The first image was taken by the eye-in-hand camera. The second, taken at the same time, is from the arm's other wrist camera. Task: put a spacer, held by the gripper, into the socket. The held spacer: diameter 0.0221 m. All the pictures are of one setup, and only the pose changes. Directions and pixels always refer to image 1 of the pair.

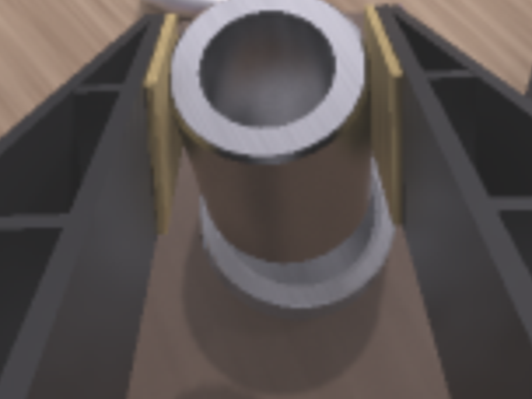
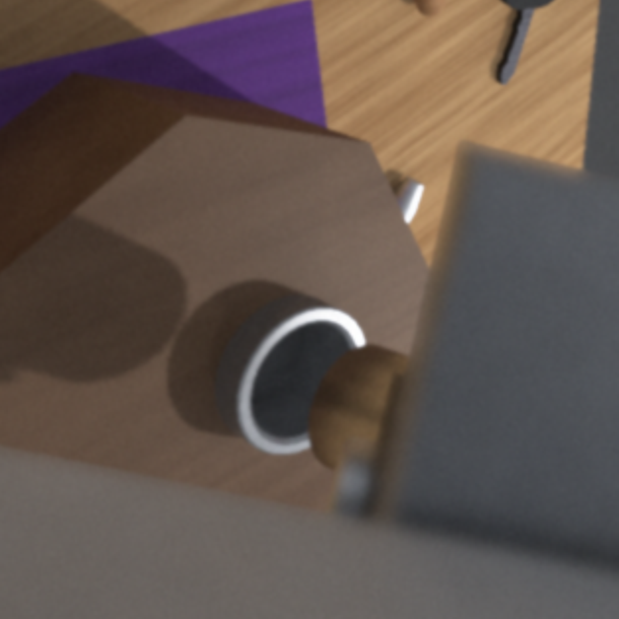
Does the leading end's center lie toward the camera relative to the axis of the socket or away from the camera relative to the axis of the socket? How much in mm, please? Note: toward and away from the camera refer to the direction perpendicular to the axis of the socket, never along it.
toward, 2.4 mm

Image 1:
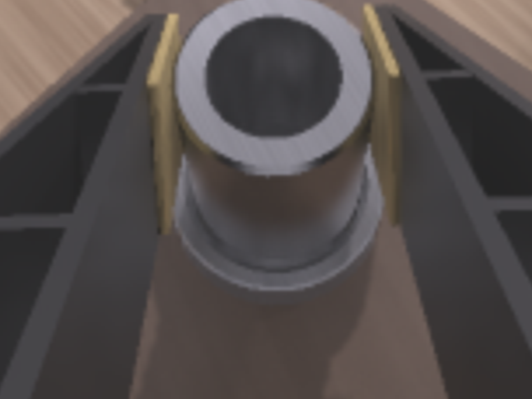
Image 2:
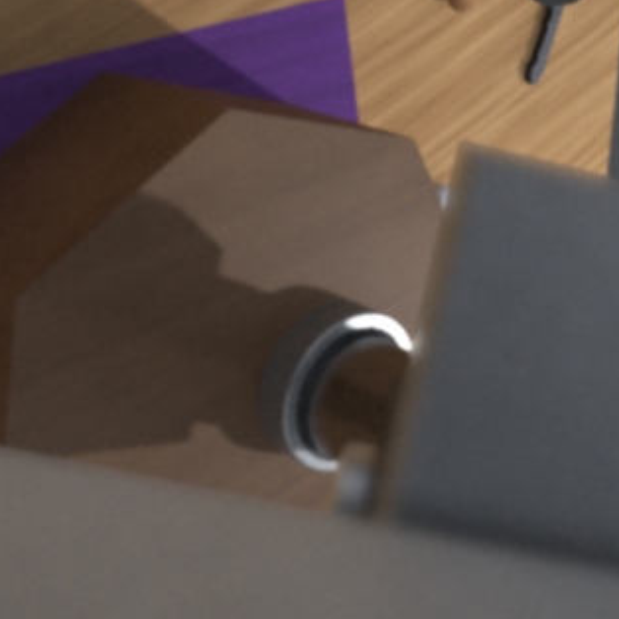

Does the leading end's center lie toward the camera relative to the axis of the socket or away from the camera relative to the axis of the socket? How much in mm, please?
0.0 mm
